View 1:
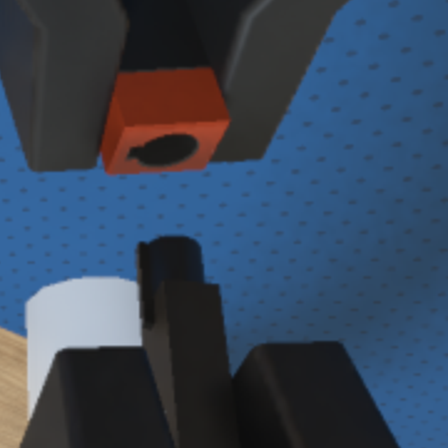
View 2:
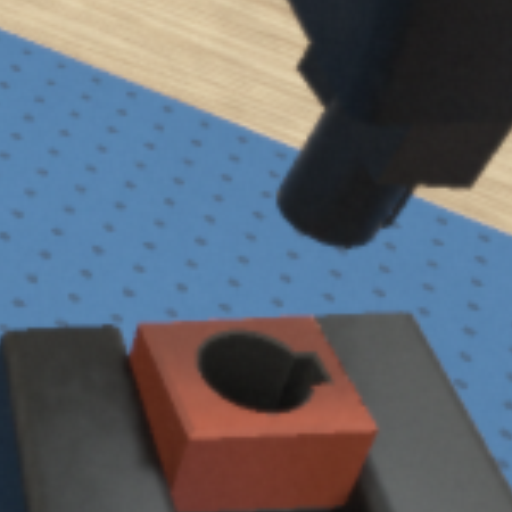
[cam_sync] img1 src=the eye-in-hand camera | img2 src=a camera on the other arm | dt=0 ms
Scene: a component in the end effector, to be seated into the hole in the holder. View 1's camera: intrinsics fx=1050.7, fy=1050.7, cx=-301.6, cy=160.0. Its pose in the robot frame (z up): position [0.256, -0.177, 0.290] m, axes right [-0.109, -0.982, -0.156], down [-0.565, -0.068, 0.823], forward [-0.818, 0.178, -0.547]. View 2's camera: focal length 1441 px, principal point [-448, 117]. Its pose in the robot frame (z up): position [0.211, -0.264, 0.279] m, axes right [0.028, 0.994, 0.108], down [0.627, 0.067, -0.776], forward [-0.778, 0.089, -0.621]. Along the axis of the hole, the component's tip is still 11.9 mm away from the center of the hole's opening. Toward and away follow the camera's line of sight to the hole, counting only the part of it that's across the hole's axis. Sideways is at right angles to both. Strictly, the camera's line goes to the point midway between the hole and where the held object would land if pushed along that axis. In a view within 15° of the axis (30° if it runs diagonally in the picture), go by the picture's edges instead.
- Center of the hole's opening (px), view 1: [167, 151]
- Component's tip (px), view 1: [172, 247]
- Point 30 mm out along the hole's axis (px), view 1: [244, 393]
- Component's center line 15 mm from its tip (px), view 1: [184, 371]
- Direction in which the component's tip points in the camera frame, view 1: [0.16, -0.82, 0.55]
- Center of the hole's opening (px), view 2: [254, 370]
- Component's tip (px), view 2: [323, 216]
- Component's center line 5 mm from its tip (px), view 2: [361, 154]
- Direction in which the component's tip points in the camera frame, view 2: [-0.11, 0.77, 0.63]
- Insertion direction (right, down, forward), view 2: [0.06, 0.78, 0.63]
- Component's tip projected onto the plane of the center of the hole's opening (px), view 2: [273, 348]
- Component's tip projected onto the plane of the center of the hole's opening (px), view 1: [146, 160]

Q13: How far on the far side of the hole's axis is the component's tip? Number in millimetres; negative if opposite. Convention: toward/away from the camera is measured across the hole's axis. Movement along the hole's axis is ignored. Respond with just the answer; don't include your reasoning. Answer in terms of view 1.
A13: +0.9

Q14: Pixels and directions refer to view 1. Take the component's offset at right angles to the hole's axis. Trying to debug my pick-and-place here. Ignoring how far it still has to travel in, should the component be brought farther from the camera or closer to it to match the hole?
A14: Closer

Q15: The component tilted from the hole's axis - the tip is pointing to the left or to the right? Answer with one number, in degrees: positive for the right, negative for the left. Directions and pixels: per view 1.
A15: +9
